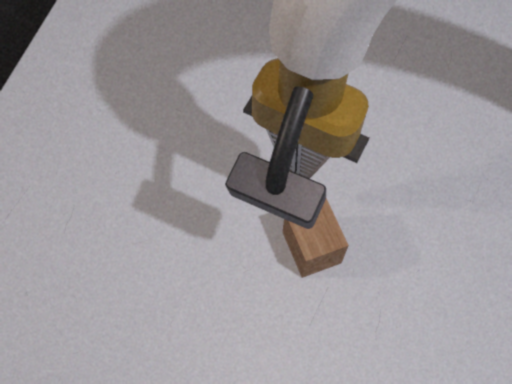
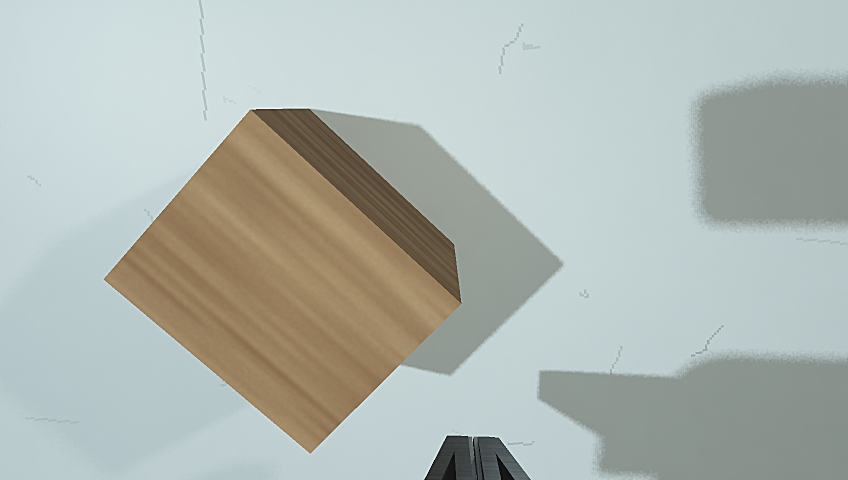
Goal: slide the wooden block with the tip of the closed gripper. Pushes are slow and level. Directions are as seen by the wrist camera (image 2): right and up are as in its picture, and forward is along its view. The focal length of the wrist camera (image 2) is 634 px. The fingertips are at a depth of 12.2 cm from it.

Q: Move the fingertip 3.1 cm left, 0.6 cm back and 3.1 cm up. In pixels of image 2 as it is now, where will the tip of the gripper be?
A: (302, 293)

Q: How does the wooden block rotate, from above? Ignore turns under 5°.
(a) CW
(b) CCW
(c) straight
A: c

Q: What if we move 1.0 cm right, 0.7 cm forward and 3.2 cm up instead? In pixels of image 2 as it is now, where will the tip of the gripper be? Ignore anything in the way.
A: (516, 284)

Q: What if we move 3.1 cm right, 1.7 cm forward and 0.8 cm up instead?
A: (606, 391)
